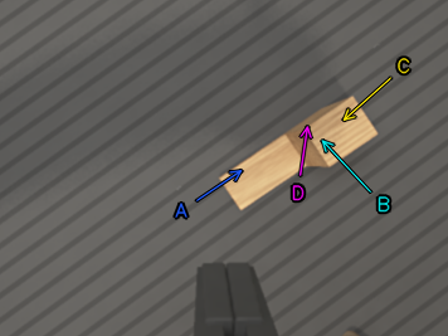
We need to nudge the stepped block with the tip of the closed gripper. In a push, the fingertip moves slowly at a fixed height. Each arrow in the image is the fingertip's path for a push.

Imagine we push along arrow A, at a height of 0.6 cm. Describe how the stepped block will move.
It slides along with almost no turn.
